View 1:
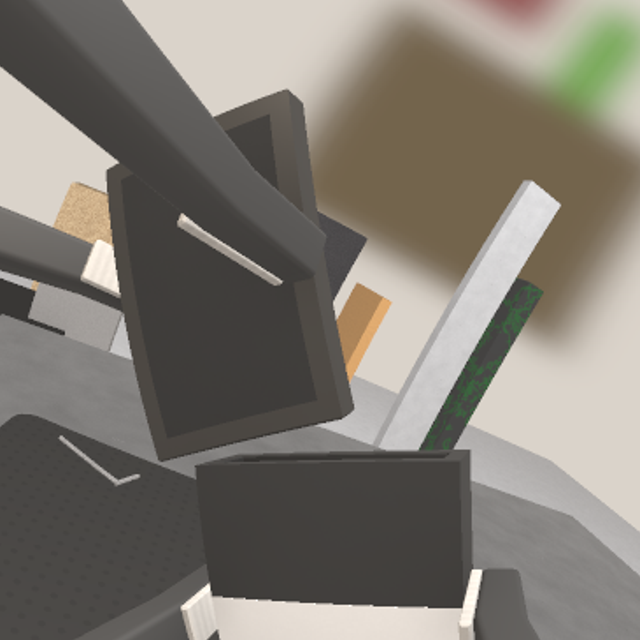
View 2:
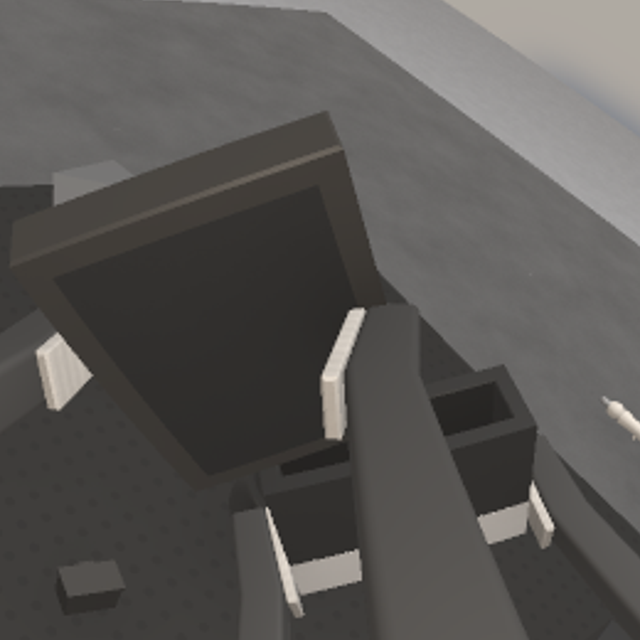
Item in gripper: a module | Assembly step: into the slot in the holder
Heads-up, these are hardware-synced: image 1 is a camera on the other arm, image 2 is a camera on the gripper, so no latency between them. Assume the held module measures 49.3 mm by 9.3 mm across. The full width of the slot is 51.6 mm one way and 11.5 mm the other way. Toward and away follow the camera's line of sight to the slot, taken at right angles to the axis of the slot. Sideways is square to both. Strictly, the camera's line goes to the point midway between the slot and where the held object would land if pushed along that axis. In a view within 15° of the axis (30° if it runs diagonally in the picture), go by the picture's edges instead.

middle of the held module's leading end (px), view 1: [251, 437]
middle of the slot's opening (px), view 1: [331, 456]
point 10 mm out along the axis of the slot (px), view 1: [329, 410]
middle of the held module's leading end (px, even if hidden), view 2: [301, 437]
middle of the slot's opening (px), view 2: [391, 427]
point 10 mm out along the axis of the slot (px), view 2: [388, 397]
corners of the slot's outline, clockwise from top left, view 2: [270, 434], [494, 380], [513, 416], [279, 476]
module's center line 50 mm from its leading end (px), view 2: [218, 289]
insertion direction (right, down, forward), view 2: [0.00, 0.83, 0.56]
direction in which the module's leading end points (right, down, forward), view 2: [0.09, 0.70, 0.70]
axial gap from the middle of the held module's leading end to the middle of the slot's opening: 5.0 mm
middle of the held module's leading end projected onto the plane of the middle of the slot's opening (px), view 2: [304, 452]
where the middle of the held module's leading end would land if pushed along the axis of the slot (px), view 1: [252, 458]

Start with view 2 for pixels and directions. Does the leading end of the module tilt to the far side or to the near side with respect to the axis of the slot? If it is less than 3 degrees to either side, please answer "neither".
far side

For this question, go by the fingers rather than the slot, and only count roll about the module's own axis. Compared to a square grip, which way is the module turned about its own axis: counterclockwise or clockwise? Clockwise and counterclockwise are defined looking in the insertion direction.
counterclockwise

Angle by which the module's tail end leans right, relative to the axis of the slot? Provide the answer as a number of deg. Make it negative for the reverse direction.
-8

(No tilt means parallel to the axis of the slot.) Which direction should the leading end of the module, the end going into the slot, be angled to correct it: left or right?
left

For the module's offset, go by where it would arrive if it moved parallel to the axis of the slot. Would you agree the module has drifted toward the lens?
Yes

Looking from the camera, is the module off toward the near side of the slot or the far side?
Near side

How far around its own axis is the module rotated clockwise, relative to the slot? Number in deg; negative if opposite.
-1

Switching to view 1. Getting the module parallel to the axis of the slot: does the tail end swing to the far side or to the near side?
far side

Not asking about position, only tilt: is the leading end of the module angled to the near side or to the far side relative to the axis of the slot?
far side
